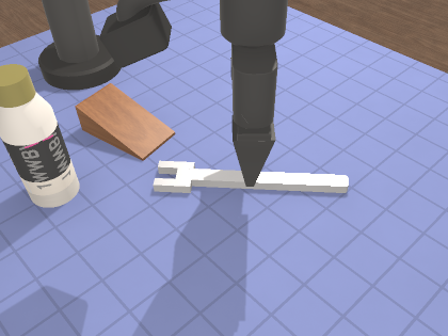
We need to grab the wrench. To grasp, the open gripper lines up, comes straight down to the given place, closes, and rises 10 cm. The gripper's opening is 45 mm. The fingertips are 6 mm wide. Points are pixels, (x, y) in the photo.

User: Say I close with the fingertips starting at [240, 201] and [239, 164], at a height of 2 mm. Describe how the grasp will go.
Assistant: It's held firmly, and lifts cleanly.
